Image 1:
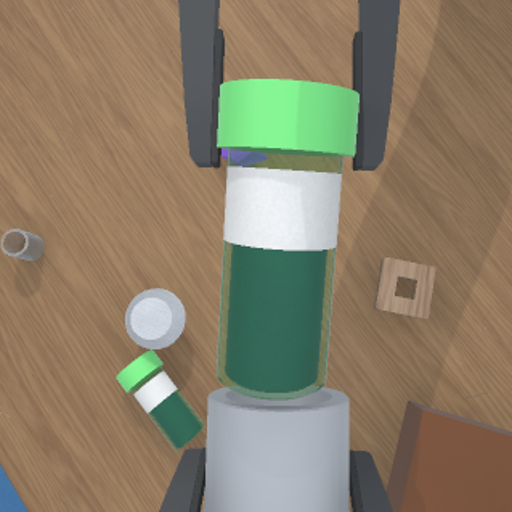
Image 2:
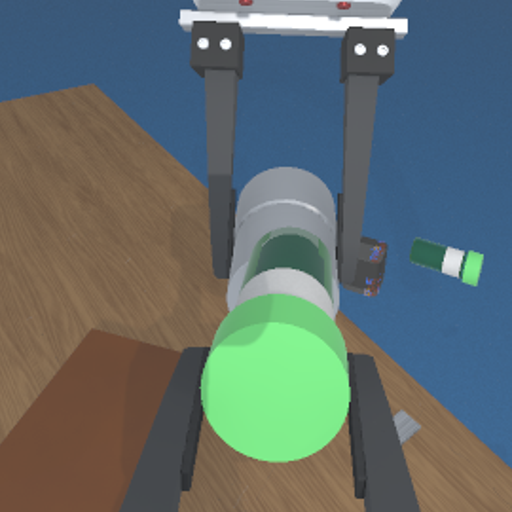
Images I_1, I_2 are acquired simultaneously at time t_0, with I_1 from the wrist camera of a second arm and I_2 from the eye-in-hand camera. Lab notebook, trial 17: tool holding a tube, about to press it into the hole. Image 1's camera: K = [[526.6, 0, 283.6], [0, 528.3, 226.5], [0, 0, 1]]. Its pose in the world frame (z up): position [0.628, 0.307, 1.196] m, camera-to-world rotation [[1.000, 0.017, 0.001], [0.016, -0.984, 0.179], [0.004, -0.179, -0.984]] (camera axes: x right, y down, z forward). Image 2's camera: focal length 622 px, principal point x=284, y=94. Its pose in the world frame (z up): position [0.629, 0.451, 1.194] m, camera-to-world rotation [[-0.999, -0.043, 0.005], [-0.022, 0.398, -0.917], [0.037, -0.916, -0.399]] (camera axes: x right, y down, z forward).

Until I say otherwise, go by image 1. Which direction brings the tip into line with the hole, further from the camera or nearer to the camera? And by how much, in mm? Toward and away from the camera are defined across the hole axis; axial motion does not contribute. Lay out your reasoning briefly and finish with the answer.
Image 1: tip at x=271, y=378, hole at x=278, y=394
Image 2: tip at x=290, y=265, hole at x=283, y=300
Let g be the gap along the axis, d the offset away from image 1's camera, and s the offset to the right in image 1
s ≈ -2.0 mm
In image 1 it looks 3.5 mm out along the axis: 0.98 g + 0.18 d = 3.5
In image 2 it looks -10.5 mm out along the axis: 0.63 g + 0.78 d = -10.5
Solving: g = 7.1 mm, d = -19.2 mm
Answer: Further, 19.2 mm
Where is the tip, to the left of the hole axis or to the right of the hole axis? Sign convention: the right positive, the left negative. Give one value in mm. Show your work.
Tip at x=271, y=378, hole at x=278, y=394
Gap along the axis ≈ 7.1 mm
Pushed straight in, it lands at x=270, y=410
Its miss has a component of 7.9 px to the left
Scale that way ≈ 3.95 px/mm
Offset = 7.9 / 3.95 = 2.0 mm
Answer: -2.0
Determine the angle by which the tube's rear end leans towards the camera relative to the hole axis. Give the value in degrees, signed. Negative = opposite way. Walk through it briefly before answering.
If it were straight, the tube would be seen about 81° from end-on
It's seen about 68° from end-on
Its rear end leans 81 - 68 = 13° nearer to the camera, so its tip points further from the camera
Answer: 13
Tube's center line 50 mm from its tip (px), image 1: x=285, y=166
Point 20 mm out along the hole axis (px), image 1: x=280, y=319
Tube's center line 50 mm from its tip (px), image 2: x=279, y=350
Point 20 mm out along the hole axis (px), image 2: x=281, y=343
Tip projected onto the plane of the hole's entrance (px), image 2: x=290, y=252
